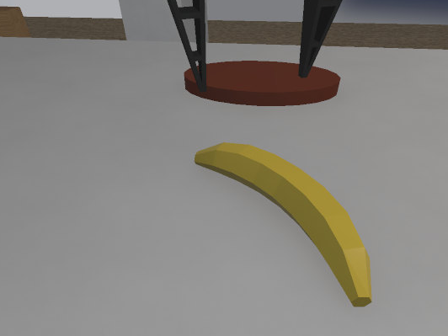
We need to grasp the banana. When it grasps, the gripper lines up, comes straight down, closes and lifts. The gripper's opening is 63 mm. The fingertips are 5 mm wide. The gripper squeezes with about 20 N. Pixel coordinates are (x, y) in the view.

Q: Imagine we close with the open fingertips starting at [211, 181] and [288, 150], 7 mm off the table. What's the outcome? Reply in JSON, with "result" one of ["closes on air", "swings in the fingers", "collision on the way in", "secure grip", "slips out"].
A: {"result": "secure grip"}
